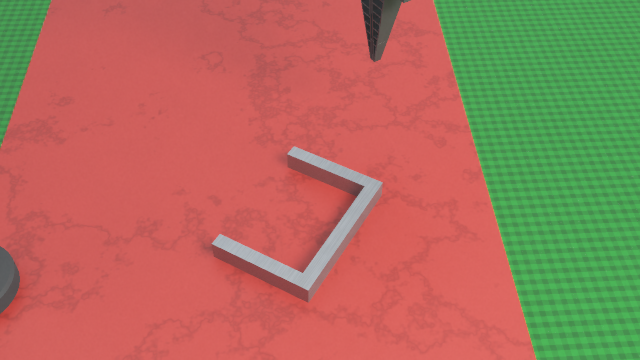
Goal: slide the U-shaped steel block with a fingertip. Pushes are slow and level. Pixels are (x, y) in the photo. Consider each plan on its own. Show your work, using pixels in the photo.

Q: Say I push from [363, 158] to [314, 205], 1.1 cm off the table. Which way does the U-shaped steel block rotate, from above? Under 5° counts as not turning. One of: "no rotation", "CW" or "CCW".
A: Center of mass: [315, 225]
Looking along the push, its line passes 1.8 cm right of the center of mass.
Pushing on the right turns it counterclockwise.
Answer: CCW

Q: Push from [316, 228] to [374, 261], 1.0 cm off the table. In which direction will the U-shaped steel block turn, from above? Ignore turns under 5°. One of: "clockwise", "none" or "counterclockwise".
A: Center of mass: [315, 225]
Looking along the push, its line passes 0.2 cm right of the center of mass.
That leaves almost no lever to turn it.
Answer: none

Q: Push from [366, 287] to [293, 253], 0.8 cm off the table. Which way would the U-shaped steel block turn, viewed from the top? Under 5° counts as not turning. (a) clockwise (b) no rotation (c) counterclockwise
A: Center of mass: [315, 225]
Looking along the push, its line passes 4.0 cm left of the center of mass.
Pushing on the left turns it clockwise.
Answer: a

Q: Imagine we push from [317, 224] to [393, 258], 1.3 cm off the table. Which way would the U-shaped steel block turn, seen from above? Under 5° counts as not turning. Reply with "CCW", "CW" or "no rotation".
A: Center of mass: [315, 225]
The line of the push goes through the center of mass.
That leaves almost no lever to turn it.
Answer: no rotation

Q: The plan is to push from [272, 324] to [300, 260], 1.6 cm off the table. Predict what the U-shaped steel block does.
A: Center of mass: [315, 225]
Looking along the push, its line passes 0.1 cm right of the center of mass.
That leaves almost no lever to turn it.
Answer: It slides along with almost no turn.

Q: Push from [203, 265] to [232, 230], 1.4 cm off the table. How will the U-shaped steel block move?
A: Center of mass: [315, 225]
Looking along the push, its line passes 6.8 cm left of the center of mass.
Pushing on the left turns it clockwise.
Answer: It slides, and turns clockwise by about 10° (seen from above).
